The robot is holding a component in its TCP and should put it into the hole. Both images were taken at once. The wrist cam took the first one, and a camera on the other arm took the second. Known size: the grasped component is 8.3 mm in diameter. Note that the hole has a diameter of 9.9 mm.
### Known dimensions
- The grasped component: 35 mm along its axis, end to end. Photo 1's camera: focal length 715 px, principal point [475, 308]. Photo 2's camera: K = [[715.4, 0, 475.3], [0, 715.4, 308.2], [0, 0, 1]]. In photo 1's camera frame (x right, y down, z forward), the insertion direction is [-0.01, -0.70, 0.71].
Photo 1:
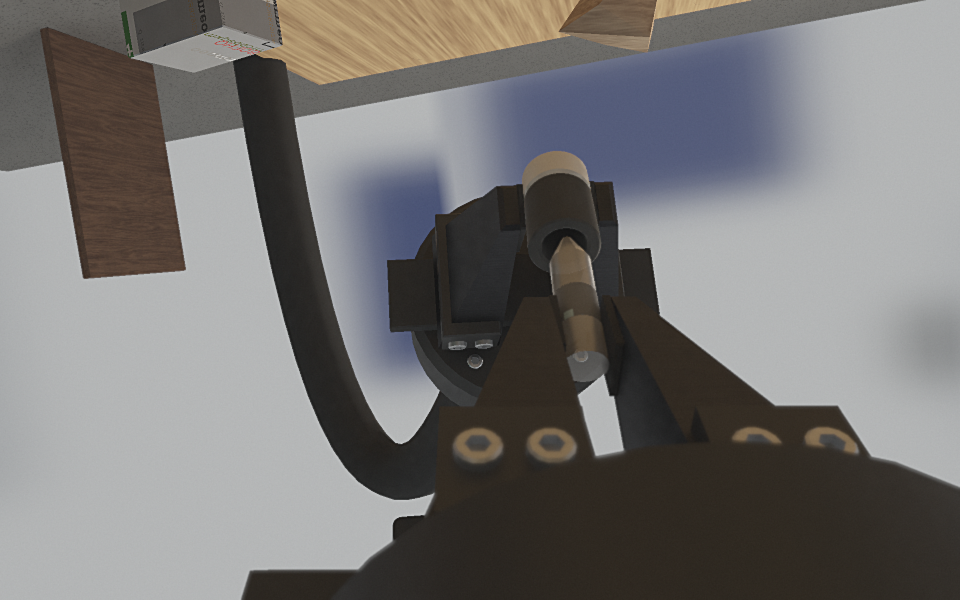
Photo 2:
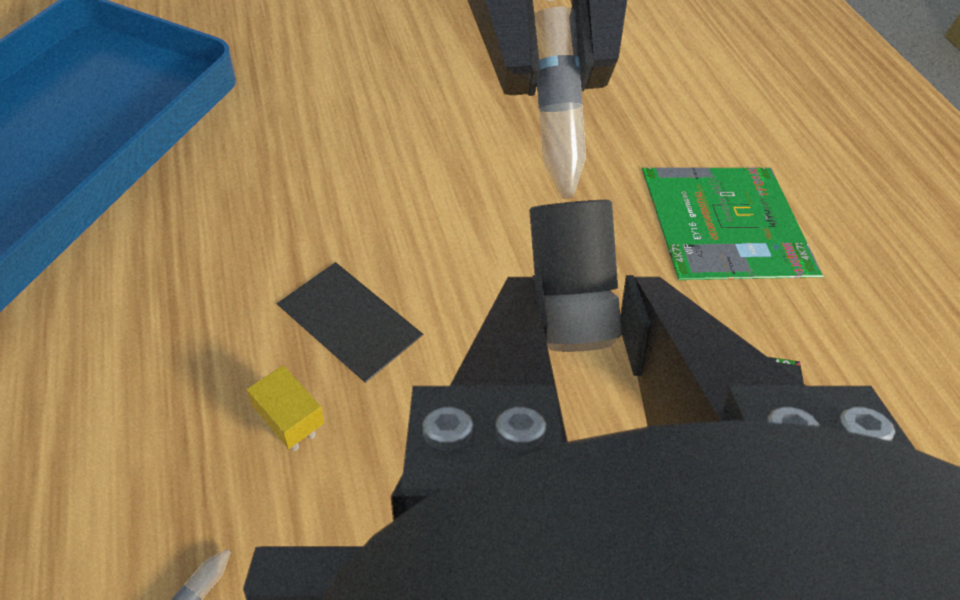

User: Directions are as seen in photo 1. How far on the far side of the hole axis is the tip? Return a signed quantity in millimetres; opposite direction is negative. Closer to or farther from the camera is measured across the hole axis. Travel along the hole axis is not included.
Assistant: -3.0

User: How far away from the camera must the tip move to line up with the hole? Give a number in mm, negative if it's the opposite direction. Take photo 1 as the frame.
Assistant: 3.0
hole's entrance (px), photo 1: [564, 248]
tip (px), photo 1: [566, 240]
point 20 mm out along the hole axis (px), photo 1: [574, 314]
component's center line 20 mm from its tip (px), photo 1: [576, 307]
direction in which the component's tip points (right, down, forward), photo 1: [-0.01, -0.70, 0.71]
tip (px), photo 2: [567, 198]
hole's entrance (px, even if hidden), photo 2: [570, 203]
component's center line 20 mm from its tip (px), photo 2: [559, 93]
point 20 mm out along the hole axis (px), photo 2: [562, 96]
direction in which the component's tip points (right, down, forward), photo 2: [0.09, 0.99, 0.08]
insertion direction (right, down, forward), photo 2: [0.09, 0.99, 0.08]
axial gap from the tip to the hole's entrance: 1.2 mm
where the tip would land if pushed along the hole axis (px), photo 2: [567, 204]
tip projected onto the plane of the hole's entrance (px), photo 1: [566, 236]

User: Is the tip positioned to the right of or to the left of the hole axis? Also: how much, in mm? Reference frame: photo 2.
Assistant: left, 0.5 mm
